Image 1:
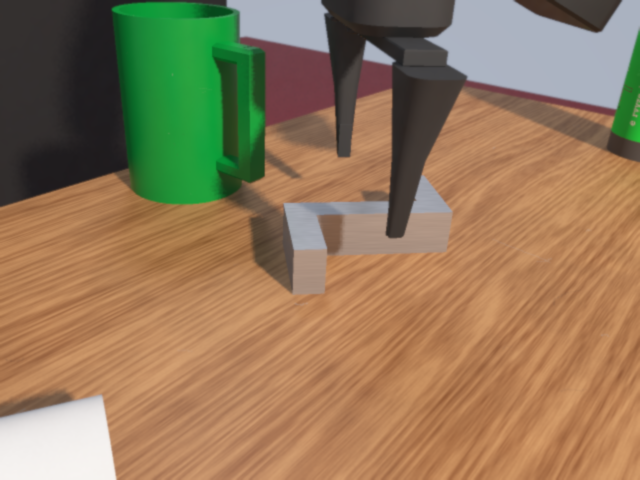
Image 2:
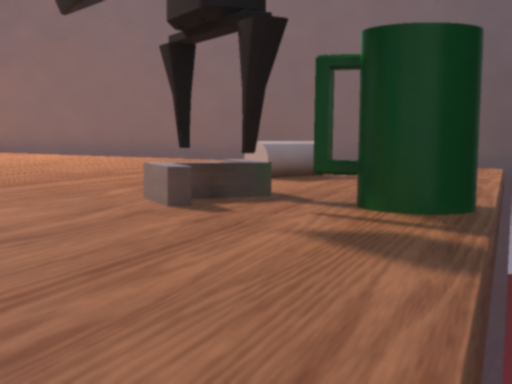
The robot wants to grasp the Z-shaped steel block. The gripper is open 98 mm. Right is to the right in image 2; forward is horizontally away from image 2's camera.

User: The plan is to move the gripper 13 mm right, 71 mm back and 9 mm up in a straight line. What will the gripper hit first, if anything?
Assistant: Nothing
